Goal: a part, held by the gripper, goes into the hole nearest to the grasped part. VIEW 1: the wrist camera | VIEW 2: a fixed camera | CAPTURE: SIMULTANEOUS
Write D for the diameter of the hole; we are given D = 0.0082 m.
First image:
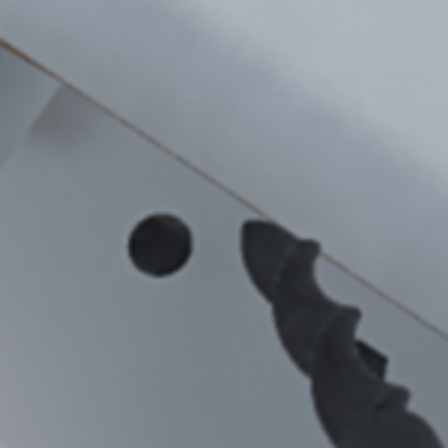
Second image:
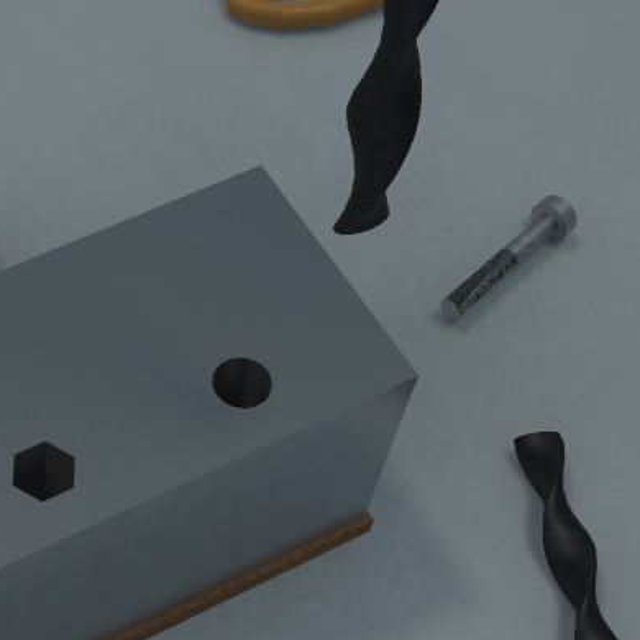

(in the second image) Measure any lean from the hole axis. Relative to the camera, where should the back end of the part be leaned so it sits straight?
Toward the camera
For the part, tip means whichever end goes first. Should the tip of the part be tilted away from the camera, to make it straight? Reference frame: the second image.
Yes
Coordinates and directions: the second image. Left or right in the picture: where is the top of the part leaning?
Left
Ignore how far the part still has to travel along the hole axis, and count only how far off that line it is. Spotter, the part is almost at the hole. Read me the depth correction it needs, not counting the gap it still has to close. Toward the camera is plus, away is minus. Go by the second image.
-1.6 mm
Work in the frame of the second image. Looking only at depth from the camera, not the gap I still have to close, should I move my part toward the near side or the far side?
Toward the far side.
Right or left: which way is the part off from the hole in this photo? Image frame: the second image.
It's off to the right.
